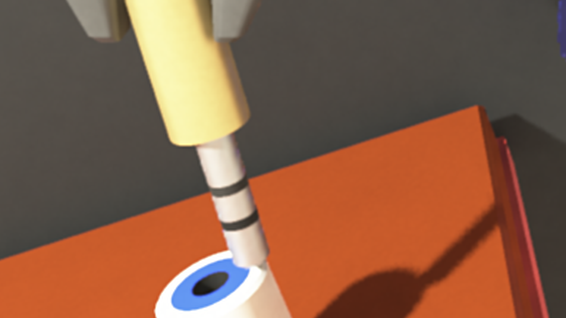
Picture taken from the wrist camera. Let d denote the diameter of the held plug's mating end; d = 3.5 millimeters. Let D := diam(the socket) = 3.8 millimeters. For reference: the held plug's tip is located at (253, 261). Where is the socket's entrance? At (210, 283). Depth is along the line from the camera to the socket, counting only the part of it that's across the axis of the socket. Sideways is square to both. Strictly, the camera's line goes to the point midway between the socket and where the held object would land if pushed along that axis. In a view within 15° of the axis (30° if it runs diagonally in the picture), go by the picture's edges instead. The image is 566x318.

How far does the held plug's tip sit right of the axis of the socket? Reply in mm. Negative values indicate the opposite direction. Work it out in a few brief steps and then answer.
Tip at (253, 261), socket at (210, 283)
Gap along the axis ≈ 1.2 mm
Pushed straight in, it lands at (257, 271)
Its miss has a component of 48.3 px right
Scale that way ≈ 11.05 px/mm
Offset = 48.3 / 11.05 = 4.4 mm
=> 4.4

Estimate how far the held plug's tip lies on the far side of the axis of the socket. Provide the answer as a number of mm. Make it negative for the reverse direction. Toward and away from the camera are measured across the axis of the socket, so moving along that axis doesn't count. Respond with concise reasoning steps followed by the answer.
Tip at (253, 261), socket at (210, 283)
Gap along the axis ≈ 1.2 mm
Pushed straight in, it lands at (257, 271)
Its miss has a component of 10.6 px toward the camera
Scale that way ≈ 5.04 px/mm
Offset = 10.6 / 5.04 = 2.1 mm
=> -2.1
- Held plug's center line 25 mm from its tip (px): (174, 12)
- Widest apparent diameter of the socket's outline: 42 px
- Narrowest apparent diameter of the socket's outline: 19 px
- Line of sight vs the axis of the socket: 63 deg
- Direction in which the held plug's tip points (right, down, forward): [0.24, 0.94, 0.24]
